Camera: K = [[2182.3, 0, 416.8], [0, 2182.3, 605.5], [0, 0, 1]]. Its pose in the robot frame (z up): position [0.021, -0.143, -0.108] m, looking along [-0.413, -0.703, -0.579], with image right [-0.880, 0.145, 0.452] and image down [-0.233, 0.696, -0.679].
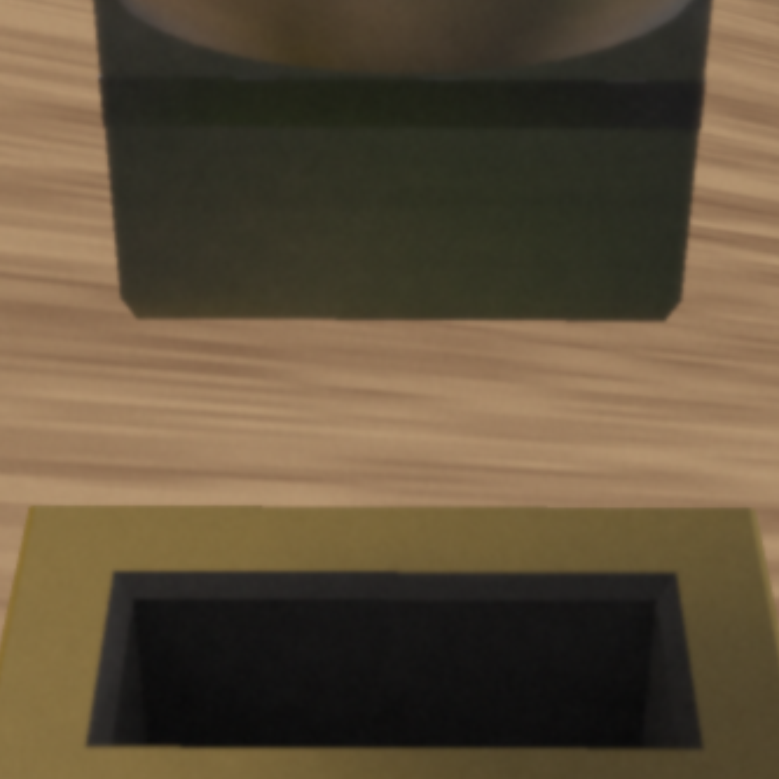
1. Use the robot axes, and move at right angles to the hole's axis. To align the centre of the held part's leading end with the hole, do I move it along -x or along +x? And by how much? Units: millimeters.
+x, 1.0 mm
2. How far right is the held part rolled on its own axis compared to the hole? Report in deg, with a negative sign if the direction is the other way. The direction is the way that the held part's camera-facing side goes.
0
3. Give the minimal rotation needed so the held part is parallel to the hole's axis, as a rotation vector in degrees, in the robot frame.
[0, 0, 0]
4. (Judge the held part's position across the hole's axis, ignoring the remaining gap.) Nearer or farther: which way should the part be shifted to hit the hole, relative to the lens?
Nearer
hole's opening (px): (395, 655)
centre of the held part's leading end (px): (401, 269)
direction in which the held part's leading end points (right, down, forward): [-0.01, 0.76, 0.65]
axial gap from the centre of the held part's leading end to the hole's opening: 13.8 mm
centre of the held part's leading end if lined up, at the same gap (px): (396, 352)
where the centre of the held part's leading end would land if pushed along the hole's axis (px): (399, 567)
